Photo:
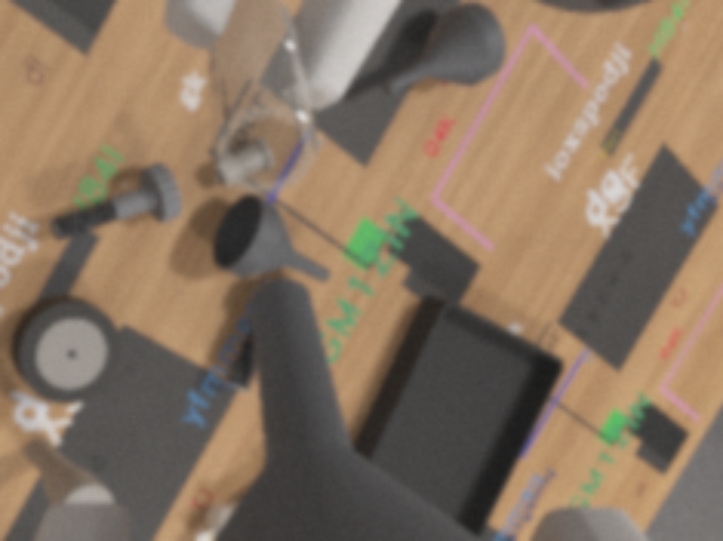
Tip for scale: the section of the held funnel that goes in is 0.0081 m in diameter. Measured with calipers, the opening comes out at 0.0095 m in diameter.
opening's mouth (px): (265, 151)
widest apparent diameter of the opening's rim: 77 px
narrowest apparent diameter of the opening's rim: 65 px
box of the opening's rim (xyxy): [227, 117, 303, 183]
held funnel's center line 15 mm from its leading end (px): (299, 406)
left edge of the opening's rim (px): (227, 157)
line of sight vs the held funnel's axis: 43 degrees
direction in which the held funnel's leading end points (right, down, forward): [-0.05, -0.75, 0.66]
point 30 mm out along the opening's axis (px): (287, 321)
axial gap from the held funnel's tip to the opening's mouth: 24.7 mm
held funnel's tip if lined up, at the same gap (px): (282, 286)
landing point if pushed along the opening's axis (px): (263, 166)
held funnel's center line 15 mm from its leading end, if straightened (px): (294, 408)
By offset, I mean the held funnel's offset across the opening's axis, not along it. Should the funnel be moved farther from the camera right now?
No
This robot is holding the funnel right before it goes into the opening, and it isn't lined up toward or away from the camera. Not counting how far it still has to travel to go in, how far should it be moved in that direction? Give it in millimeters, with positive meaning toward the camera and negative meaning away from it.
+2.1 mm
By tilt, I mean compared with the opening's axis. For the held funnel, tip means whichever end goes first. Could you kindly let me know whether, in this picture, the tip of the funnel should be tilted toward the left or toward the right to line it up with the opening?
The tip should be tilted toward the right.
